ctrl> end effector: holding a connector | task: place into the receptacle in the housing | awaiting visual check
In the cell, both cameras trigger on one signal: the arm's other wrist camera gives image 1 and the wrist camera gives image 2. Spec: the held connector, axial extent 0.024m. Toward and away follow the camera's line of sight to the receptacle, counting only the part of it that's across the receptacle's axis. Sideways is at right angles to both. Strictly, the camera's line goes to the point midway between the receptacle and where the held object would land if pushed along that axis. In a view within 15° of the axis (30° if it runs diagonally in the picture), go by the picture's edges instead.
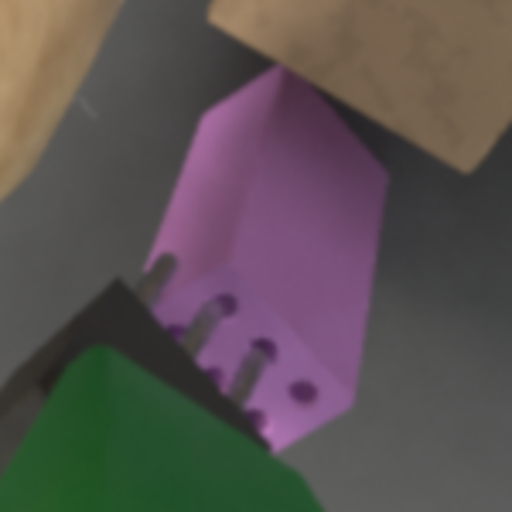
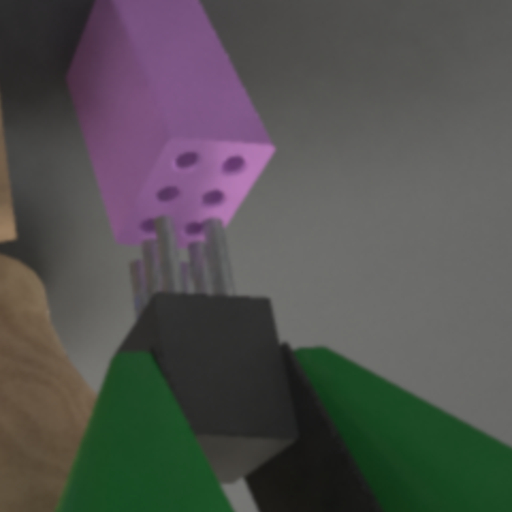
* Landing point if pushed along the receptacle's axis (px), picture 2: [169, 232]
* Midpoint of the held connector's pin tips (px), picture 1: [188, 331]
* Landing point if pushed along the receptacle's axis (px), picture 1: [193, 317]

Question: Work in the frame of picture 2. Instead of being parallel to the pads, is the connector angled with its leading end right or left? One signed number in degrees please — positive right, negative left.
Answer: +6

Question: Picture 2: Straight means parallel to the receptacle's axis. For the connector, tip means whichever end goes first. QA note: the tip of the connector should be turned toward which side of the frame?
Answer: Left

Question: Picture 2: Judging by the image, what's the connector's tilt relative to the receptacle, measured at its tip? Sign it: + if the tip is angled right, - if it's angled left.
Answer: 10°

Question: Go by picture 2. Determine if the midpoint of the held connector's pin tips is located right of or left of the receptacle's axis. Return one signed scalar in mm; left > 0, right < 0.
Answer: +3.4

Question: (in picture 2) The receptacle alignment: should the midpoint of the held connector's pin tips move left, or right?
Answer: Right
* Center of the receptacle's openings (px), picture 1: [238, 366]

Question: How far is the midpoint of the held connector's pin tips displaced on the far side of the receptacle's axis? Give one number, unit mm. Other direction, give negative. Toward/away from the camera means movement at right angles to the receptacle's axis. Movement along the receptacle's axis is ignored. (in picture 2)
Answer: +4.7

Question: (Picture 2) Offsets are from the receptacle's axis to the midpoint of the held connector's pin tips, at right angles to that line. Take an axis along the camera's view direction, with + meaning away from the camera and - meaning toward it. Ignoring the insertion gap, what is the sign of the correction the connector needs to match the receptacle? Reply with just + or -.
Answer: -
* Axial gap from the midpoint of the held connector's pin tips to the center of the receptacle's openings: 1.6 mm
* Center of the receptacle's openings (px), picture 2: [191, 197]
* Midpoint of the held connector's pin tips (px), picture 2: [173, 243]
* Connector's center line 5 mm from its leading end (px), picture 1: [167, 366]
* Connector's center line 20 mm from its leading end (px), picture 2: [199, 417]

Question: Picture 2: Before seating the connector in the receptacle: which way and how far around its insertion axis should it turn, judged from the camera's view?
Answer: clockwise 8°

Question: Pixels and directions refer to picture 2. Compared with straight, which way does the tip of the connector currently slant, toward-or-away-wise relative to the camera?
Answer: Toward the camera

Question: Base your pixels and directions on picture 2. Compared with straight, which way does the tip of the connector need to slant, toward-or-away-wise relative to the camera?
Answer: Away from the camera

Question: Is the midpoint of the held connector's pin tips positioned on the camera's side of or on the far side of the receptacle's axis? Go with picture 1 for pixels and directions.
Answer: Camera's side

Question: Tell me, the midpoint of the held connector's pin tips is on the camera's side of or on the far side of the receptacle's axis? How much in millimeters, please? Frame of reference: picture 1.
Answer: Camera's side, 3.5 mm
